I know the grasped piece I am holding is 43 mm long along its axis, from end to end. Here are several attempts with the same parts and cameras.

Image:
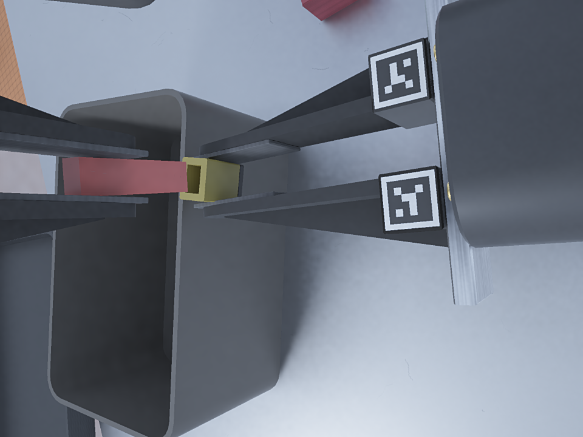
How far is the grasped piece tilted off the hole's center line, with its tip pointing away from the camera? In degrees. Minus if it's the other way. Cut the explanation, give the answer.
3
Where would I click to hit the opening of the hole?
[193, 179]
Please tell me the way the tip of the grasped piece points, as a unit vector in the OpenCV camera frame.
[0.42, -0.08, 0.90]
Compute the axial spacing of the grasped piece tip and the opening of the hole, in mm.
9.9 mm

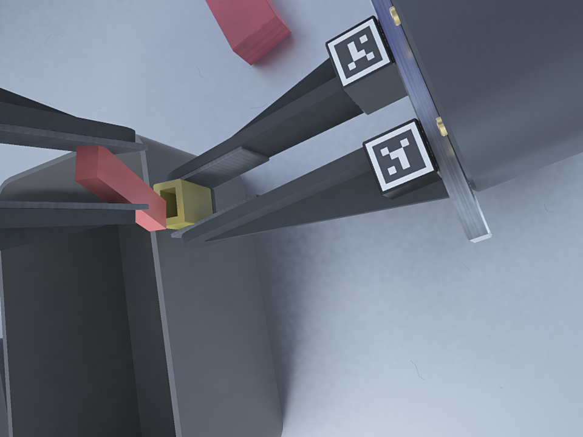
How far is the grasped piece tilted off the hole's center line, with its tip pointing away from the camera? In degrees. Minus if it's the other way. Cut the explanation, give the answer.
8
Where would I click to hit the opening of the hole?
[168, 203]
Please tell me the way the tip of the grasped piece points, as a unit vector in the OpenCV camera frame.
[0.14, 0.32, 0.94]
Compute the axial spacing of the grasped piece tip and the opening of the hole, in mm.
3.6 mm

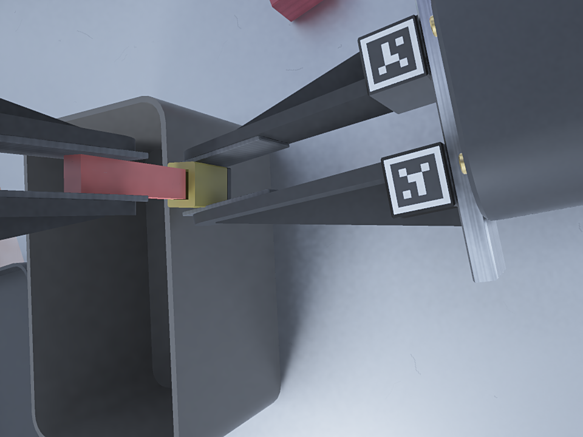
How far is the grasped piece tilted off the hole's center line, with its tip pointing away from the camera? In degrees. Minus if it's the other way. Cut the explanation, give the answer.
0
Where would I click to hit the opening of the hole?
[181, 184]
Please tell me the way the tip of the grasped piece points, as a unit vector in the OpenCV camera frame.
[0.40, -0.01, 0.92]
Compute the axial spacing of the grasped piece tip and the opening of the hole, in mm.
1.5 mm

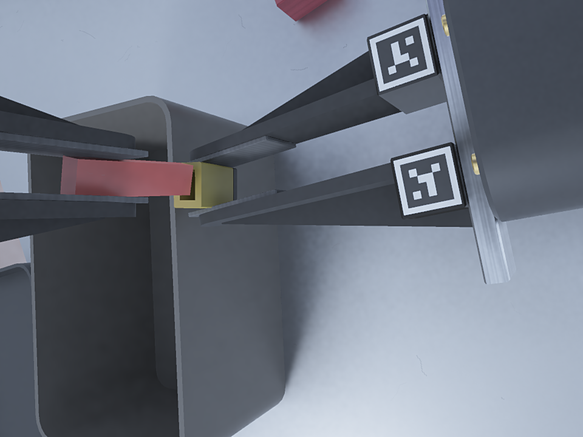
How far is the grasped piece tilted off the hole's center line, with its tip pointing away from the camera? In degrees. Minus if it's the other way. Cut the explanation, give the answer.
-5
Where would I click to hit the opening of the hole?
[187, 185]
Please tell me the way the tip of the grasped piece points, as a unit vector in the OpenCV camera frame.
[0.49, -0.06, 0.87]
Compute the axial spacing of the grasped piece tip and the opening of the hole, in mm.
1.4 mm

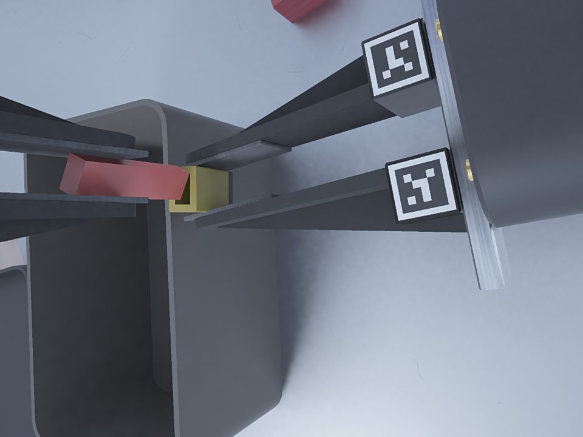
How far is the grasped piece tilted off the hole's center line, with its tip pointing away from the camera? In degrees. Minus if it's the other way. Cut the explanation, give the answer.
0
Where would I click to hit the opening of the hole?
[182, 189]
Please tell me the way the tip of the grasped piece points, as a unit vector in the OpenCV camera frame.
[0.40, -0.03, 0.91]
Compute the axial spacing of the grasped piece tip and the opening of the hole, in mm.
0.3 mm

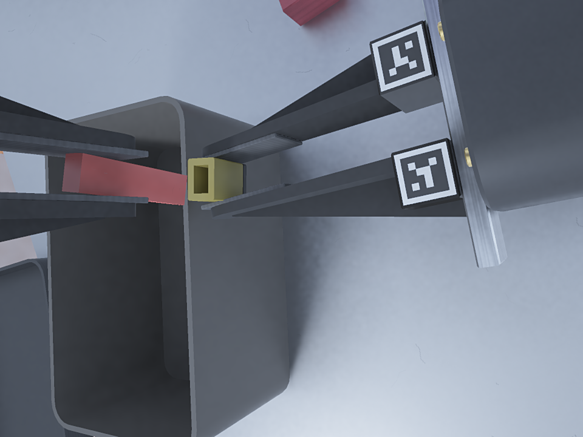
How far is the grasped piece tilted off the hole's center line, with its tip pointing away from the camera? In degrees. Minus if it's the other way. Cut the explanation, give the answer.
-1
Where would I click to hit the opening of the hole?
[200, 179]
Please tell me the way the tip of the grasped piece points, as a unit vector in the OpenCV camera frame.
[0.41, 0.05, 0.91]
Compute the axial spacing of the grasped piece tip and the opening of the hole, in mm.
12.2 mm

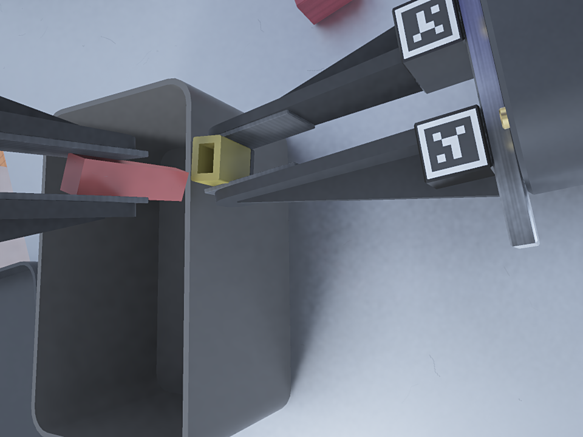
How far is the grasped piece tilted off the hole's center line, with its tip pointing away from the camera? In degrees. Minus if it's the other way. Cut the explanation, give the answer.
2
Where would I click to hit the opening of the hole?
[205, 158]
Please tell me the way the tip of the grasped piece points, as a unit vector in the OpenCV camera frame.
[0.40, -0.01, 0.92]
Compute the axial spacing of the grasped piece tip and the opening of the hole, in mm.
3.1 mm

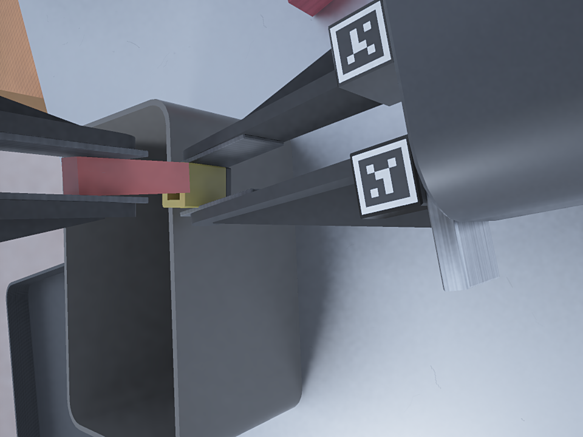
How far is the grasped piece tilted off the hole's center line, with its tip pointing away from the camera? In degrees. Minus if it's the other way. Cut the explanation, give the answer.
7
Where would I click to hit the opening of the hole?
[173, 185]
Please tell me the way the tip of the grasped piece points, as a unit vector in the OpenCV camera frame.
[0.46, -0.07, 0.89]
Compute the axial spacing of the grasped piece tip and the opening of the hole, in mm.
0.8 mm
